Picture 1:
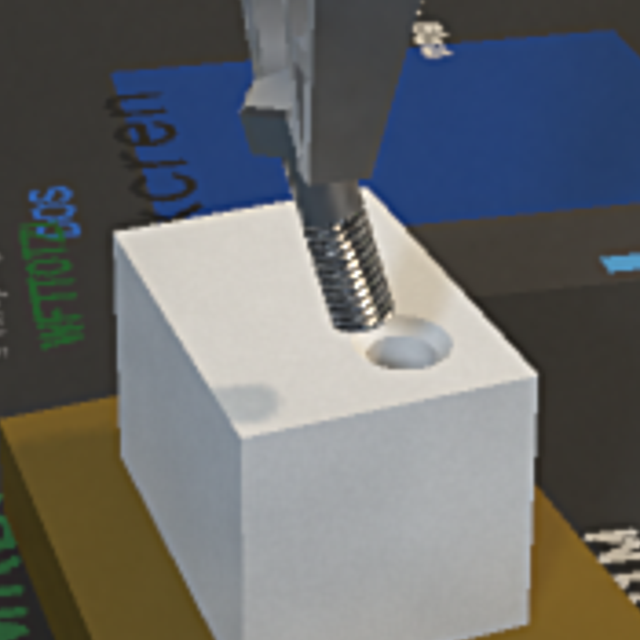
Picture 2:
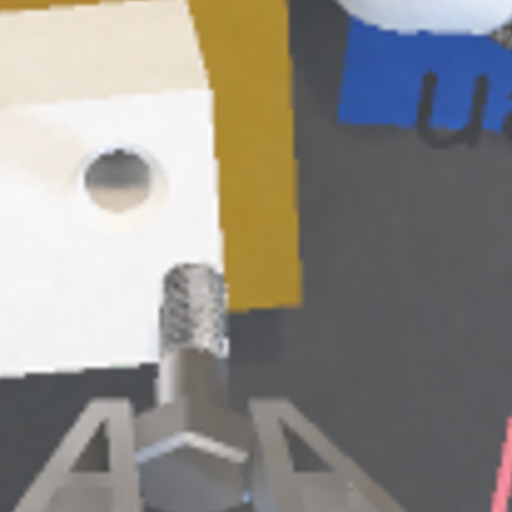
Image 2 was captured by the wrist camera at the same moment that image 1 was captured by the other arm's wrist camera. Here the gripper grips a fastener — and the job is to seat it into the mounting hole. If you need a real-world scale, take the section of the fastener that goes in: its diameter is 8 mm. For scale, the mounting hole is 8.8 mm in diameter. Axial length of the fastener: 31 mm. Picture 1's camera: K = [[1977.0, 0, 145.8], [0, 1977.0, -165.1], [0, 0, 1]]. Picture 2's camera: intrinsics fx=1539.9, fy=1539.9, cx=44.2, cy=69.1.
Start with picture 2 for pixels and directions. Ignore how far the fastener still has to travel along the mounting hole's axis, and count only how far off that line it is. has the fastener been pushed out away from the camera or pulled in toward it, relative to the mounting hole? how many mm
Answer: pushed out away from the camera, 9.2 mm
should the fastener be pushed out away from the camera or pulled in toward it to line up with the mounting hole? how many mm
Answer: pulled in toward the camera, 9.2 mm
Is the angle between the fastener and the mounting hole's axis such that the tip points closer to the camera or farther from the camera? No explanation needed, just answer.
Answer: Closer
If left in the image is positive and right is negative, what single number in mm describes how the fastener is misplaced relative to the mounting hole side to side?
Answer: -7.4 mm
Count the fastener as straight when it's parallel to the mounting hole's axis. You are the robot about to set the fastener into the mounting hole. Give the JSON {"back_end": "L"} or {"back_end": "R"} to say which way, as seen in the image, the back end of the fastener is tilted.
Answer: {"back_end": "L"}
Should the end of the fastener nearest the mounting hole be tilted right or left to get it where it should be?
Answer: left
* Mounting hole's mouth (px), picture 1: (402, 342)
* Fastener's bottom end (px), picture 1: (363, 316)
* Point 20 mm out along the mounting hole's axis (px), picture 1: (404, 197)
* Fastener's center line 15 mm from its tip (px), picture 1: (330, 205)
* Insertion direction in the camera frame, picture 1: [0.02, 0.95, 0.30]
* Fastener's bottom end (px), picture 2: (193, 282)
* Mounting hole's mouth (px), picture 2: (119, 188)
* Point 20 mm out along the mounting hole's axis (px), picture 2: (127, 264)
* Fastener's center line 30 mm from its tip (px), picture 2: (190, 478)
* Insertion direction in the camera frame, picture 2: [0.00, -0.36, 0.93]
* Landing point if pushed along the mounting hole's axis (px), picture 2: (186, 244)
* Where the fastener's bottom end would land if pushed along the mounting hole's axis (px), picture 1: (362, 389)
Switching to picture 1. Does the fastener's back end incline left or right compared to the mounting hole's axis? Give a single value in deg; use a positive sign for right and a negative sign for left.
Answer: -15.3
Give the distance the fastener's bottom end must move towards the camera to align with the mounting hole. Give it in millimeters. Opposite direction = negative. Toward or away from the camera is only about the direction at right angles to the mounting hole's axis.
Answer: -10.8
